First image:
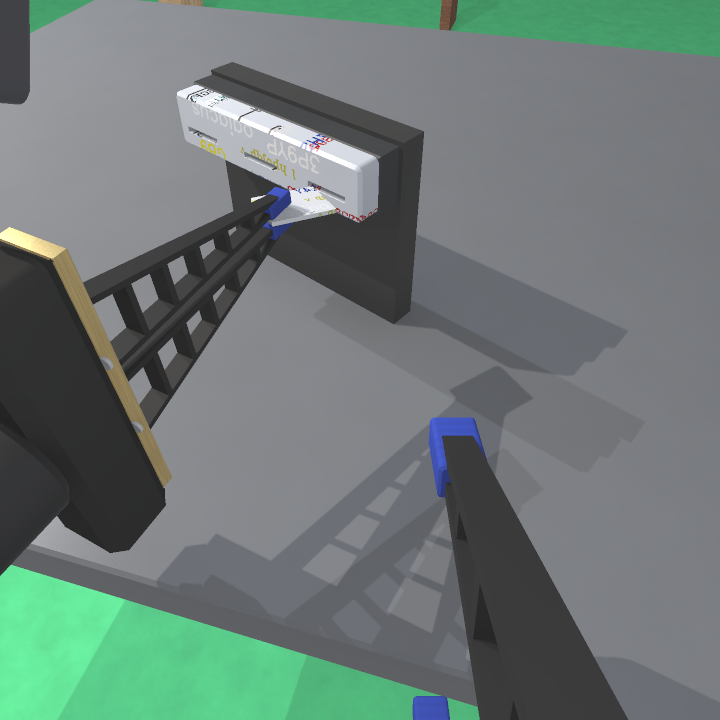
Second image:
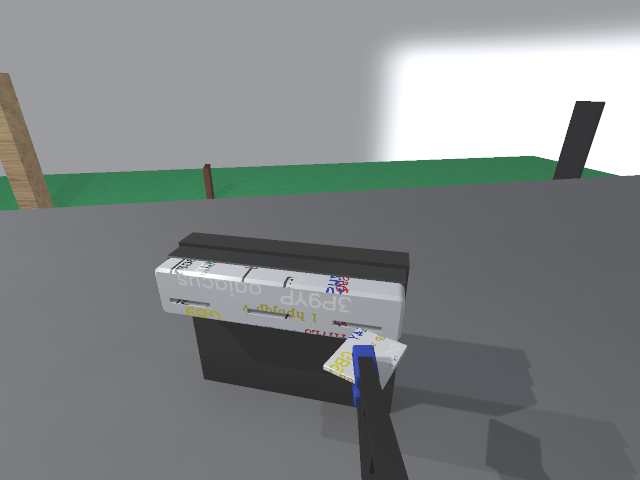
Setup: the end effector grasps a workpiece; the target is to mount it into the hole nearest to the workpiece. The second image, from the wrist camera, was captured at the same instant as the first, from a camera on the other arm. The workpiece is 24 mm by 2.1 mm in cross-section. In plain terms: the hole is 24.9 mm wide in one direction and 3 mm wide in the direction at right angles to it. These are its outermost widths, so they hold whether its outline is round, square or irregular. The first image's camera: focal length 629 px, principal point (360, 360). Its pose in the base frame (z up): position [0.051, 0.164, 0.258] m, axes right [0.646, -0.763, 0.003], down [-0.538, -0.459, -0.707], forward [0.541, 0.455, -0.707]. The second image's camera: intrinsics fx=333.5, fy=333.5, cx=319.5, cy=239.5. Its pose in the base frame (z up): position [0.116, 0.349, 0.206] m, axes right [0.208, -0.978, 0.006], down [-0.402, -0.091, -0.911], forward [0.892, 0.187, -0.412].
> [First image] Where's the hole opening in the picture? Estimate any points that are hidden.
(325, 191)

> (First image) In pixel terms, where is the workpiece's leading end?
(324, 199)

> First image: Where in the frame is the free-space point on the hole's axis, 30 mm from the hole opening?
(283, 216)

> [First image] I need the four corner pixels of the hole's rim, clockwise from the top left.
(307, 180), (344, 197), (344, 202), (307, 186)

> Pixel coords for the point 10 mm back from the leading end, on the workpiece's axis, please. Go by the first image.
(305, 203)

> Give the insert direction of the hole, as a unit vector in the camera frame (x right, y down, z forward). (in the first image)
[0.65, -0.54, 0.54]

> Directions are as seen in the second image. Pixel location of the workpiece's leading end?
(381, 337)

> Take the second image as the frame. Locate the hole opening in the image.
(356, 326)

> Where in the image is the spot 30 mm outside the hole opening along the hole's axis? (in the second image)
(349, 370)

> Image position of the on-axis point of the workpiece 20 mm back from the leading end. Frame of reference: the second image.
(363, 362)

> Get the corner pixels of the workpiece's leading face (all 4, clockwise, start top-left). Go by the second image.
(358, 327), (407, 345), (406, 349), (357, 330)

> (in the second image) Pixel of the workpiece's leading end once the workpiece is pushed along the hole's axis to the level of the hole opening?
(382, 318)

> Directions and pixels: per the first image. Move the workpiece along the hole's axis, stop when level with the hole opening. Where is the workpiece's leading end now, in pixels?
(344, 187)

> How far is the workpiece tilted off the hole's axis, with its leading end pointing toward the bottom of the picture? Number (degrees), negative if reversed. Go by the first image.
17

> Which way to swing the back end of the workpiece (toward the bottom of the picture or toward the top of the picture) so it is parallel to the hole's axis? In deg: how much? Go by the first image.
17 deg down

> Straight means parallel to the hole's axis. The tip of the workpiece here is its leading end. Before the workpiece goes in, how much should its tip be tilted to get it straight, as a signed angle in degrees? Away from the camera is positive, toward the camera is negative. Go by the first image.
+12°

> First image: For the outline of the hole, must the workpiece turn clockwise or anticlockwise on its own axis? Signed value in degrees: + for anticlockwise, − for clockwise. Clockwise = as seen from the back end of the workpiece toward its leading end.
0

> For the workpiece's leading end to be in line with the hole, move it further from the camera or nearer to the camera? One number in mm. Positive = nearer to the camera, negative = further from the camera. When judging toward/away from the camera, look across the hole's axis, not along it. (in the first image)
-14.2

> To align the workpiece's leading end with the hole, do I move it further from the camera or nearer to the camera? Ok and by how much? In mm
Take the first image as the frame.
14.2 mm further

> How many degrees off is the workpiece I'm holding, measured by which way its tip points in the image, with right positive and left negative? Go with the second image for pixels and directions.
20°

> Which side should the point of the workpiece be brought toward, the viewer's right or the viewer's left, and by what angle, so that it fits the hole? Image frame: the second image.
The viewer's left, 20°
